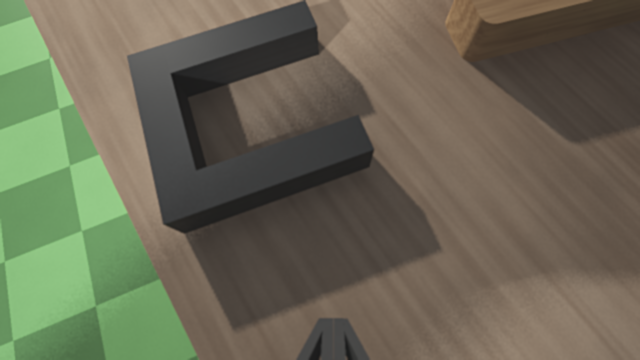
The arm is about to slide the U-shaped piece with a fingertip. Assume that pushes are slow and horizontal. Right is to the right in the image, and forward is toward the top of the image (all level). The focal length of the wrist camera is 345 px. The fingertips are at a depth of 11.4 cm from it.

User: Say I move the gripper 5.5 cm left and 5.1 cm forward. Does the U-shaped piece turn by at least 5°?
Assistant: Yes
